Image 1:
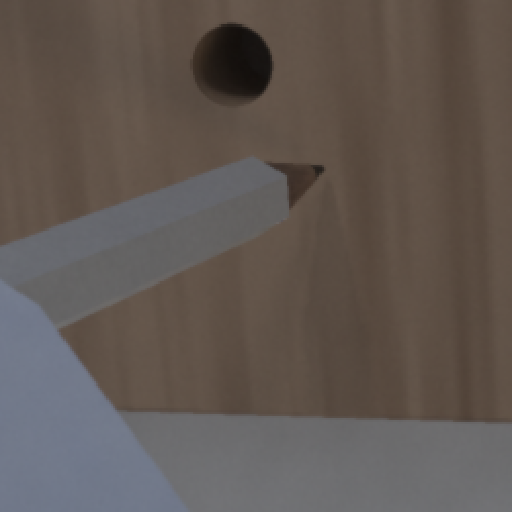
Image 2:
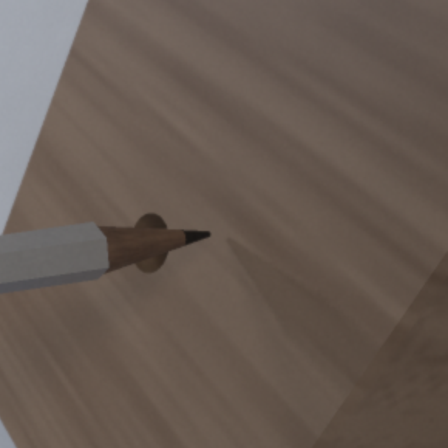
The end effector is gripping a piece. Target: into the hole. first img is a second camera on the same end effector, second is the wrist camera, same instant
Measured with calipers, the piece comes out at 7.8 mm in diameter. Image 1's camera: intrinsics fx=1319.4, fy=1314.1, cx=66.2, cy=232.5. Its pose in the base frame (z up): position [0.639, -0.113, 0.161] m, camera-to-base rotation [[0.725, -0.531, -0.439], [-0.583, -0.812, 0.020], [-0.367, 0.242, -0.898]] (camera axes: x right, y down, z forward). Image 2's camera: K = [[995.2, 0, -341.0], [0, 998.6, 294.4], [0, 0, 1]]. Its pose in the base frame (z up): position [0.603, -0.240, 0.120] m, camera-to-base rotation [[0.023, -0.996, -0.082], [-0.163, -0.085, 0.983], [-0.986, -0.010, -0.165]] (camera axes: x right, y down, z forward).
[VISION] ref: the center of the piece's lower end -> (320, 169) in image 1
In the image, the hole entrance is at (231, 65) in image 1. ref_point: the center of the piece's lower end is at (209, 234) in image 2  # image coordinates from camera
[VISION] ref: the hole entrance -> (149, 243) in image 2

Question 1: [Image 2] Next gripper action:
Swing the piece's back end 9 degrees toward the top of the picture and 8 degrees nearer to the camera, pivoting on its leading end. Move the piece 1 mm toward the bottom of the picture and 14 mm further from the camera. Then guide it straight in.
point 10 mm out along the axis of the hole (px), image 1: (206, 78)
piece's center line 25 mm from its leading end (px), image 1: (207, 215)
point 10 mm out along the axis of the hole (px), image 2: (87, 241)
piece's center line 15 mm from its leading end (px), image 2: (98, 250)
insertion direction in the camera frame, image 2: [0.99, 0.01, 0.16]
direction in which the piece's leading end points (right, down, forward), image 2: [0.99, -0.14, 0.01]
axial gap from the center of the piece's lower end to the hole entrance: 2 mm
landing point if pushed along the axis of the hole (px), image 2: (219, 234)
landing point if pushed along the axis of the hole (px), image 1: (323, 166)
